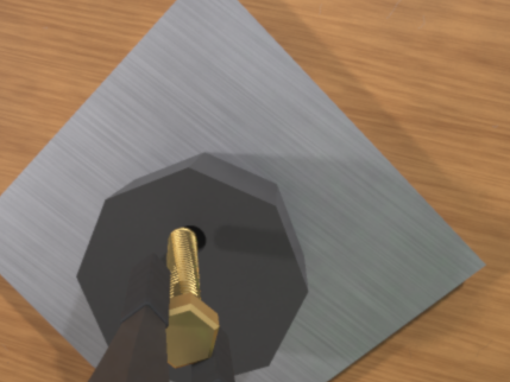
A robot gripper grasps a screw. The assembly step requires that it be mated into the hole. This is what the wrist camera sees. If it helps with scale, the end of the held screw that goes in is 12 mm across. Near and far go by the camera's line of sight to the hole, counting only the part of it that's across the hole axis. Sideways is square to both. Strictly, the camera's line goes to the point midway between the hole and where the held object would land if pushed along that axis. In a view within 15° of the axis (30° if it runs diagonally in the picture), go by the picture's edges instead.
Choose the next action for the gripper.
Swing the screw's tail end 11° to the left, pivoting on its tip. Move the screw 3 mm to the right and 1 mm further from the camera. Then slide it straight in.
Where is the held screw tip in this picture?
[182, 240]
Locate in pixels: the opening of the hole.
[191, 239]
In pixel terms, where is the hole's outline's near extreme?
[198, 227]
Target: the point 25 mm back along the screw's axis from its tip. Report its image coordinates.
[182, 264]
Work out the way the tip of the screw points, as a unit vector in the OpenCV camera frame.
[0.00, -0.32, 0.95]
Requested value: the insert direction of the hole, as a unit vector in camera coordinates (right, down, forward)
[0.18, -0.24, 0.95]
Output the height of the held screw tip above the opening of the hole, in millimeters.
10
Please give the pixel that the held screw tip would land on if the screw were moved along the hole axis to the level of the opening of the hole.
[186, 234]
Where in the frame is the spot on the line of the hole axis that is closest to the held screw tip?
[187, 246]
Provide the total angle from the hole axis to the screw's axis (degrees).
11
